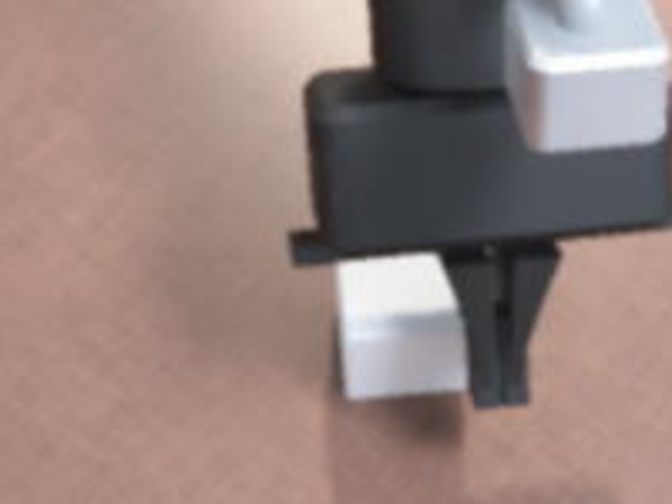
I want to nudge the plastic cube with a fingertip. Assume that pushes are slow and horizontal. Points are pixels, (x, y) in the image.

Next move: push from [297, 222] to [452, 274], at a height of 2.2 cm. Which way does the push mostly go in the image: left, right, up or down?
right

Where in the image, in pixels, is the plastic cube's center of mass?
[401, 313]

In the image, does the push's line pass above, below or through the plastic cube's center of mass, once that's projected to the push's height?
Above it

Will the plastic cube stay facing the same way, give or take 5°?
No.
